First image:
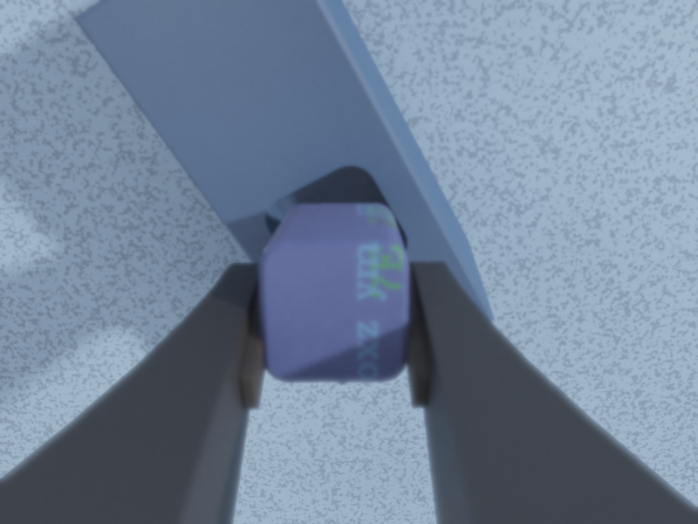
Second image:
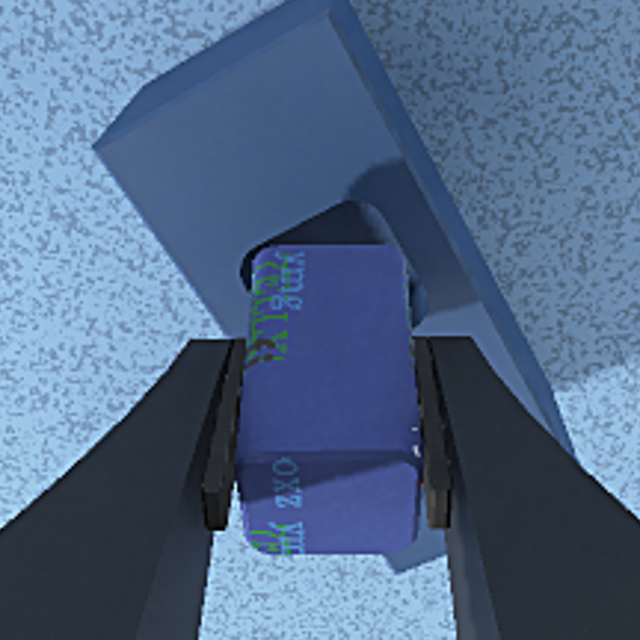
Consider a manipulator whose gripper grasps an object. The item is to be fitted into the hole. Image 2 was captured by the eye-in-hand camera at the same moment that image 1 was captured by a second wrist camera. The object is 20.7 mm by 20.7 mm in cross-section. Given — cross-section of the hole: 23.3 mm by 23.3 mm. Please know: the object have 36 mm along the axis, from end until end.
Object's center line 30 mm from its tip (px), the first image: (335, 303)
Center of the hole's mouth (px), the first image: (337, 232)

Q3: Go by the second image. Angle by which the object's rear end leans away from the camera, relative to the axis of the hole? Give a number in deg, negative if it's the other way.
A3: 16
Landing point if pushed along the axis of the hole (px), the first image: (340, 240)
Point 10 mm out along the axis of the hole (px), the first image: (336, 257)
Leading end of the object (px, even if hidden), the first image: (340, 256)

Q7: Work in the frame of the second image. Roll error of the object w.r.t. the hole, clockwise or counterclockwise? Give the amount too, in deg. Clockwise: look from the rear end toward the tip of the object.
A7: Clockwise, 28 degrees

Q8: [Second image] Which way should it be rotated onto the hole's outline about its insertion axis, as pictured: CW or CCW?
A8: CCW
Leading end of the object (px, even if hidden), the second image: (330, 297)
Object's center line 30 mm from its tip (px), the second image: (330, 470)
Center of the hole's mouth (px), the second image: (335, 289)

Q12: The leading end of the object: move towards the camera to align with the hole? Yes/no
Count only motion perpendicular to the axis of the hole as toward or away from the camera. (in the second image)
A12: No

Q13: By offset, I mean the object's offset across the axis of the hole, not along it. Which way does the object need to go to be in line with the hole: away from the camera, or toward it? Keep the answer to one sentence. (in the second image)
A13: It needs to go away from the camera.
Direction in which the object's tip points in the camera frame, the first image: [0.01, -0.24, 0.97]
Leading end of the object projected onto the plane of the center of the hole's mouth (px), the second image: (331, 277)
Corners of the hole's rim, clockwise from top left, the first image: (255, 211), (361, 156), (416, 252), (316, 299)

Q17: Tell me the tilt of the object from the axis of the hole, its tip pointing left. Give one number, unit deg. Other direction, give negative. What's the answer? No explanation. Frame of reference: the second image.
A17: 1
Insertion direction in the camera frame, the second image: [0.00, -0.49, 0.87]
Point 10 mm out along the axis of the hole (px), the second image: (334, 320)
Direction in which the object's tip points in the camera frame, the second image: [-0.01, -0.71, 0.70]

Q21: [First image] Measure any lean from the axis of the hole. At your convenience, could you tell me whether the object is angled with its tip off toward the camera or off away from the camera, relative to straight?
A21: Away

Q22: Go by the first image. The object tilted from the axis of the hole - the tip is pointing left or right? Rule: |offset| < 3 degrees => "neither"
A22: neither
